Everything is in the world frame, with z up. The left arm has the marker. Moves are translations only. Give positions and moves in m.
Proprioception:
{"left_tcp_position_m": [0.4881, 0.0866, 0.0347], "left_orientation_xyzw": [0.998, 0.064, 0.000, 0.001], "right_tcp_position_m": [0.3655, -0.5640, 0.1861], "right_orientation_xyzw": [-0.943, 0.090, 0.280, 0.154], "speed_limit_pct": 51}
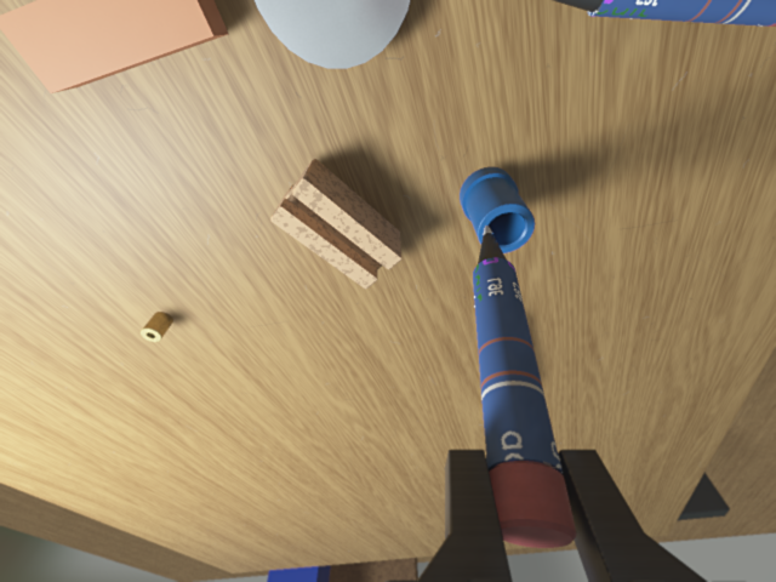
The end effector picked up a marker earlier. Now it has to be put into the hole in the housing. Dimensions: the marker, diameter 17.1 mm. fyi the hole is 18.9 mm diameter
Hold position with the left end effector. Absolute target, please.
[0.4881, 0.0866, 0.0347]
